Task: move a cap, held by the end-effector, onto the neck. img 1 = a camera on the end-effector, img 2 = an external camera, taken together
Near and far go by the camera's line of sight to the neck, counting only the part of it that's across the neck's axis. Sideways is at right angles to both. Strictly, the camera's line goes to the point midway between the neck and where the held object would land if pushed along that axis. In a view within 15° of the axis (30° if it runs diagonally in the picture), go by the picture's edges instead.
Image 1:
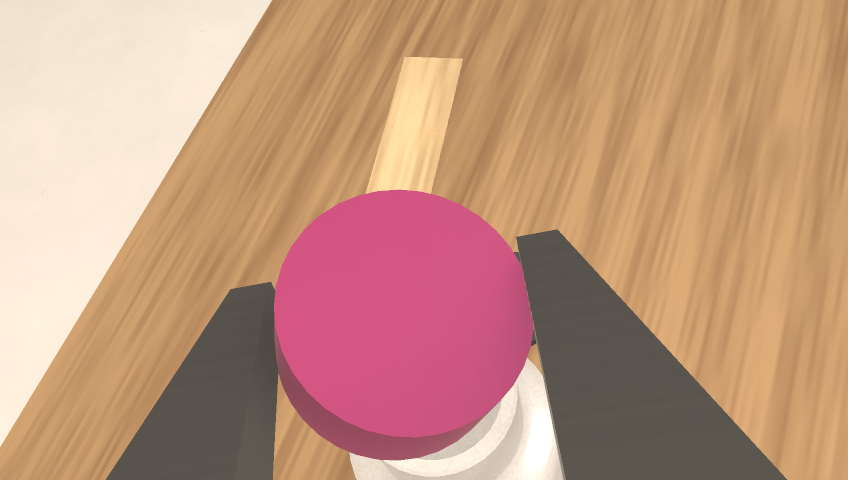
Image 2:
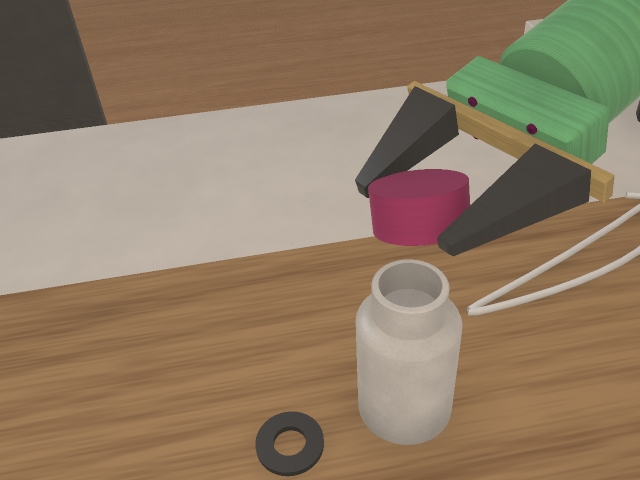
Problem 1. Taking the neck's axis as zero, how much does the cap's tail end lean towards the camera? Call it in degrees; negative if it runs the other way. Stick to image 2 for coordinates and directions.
-18.7
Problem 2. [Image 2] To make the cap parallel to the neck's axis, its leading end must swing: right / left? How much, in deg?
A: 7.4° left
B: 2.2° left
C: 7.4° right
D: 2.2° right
A
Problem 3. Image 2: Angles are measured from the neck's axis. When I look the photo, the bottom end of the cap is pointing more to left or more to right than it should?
right
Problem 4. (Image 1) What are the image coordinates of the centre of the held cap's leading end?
[391, 343]
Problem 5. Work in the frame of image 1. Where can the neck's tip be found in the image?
[434, 392]
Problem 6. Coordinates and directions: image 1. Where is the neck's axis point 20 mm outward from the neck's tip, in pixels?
[418, 359]
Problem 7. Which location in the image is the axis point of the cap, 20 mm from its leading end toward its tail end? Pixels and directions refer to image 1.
[406, 307]
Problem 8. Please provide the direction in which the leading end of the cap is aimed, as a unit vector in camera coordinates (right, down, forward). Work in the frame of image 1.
[-0.16, 0.42, 0.90]
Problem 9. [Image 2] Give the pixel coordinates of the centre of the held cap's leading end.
[421, 227]
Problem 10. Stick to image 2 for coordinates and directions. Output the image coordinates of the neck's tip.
[410, 284]
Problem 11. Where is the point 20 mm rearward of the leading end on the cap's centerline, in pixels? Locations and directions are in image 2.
[417, 185]
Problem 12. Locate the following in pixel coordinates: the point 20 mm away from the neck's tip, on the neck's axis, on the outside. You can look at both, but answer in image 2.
[411, 253]
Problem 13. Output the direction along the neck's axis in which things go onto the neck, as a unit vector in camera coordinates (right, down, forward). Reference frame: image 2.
[0.06, 0.76, 0.64]
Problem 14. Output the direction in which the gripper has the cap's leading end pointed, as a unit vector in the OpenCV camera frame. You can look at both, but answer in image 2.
[0.13, 0.93, 0.35]
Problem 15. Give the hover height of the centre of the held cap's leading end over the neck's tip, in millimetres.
35.8 mm
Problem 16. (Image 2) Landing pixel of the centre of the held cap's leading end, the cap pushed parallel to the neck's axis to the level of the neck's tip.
[418, 284]
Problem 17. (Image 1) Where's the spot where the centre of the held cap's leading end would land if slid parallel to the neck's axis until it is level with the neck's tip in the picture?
[424, 406]
